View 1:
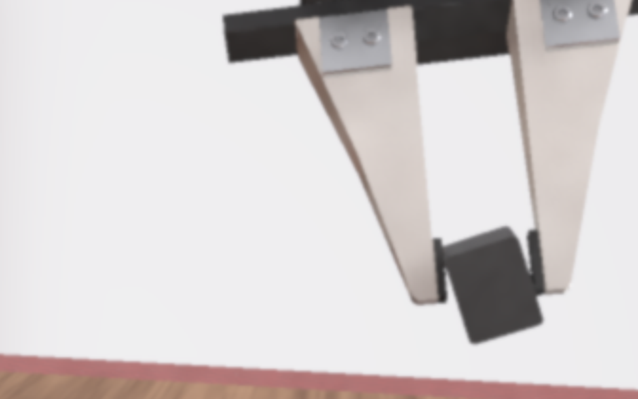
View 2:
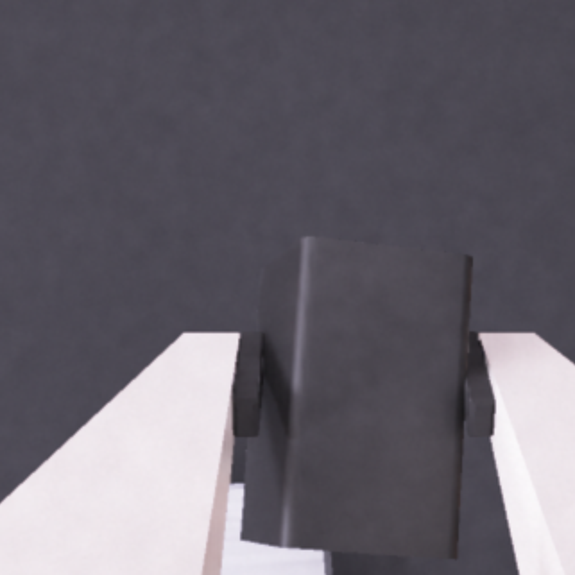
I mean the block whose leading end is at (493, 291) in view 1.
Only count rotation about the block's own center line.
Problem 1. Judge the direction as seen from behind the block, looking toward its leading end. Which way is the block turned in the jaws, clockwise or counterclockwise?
clockwise

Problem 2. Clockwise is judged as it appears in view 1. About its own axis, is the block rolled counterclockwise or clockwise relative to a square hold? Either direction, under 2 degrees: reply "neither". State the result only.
counterclockwise

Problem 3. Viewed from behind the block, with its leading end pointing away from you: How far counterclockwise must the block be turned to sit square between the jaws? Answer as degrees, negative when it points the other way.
+13.9

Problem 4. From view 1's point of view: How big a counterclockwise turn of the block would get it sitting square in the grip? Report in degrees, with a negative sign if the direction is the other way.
-13.9
